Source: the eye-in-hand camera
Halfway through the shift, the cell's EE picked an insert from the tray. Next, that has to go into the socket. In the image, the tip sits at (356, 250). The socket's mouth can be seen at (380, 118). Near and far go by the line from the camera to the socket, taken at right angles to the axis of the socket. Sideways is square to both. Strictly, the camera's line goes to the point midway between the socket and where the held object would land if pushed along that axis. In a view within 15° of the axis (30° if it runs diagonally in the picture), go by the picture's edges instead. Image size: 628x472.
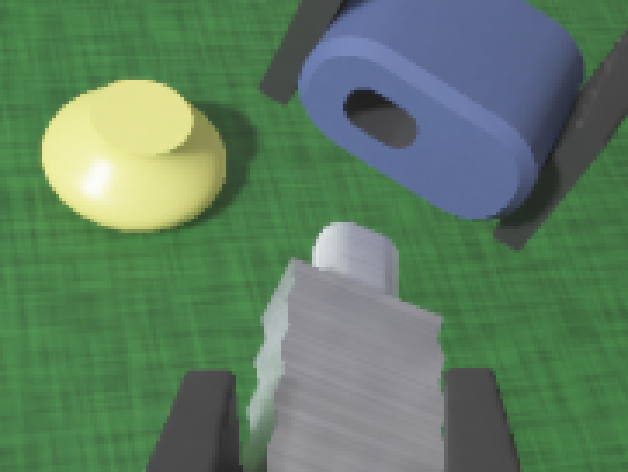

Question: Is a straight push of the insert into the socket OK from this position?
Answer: Not yet. Tilt the insert's tail end 13 deg to the left and 22 deg away from the viewer, pivoting on its tip. Roll it 2 deg clockwise, as seen from its tail end. Move the insert 5.7 mm to the left and 2.7 mm toward the viewer. Then slide it straight in.
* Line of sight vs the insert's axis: 30 deg
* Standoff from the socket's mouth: 17.9 mm
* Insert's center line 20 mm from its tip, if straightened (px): (283, 373)
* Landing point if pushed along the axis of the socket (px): (412, 156)
